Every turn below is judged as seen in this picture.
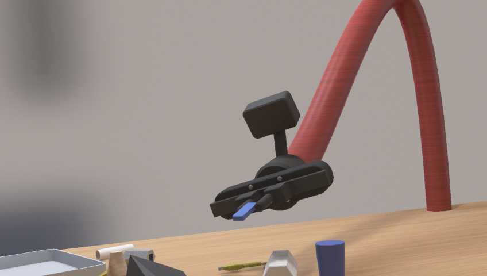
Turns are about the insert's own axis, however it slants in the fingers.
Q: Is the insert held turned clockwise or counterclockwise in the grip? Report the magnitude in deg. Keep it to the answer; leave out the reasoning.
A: Clockwise, 14°
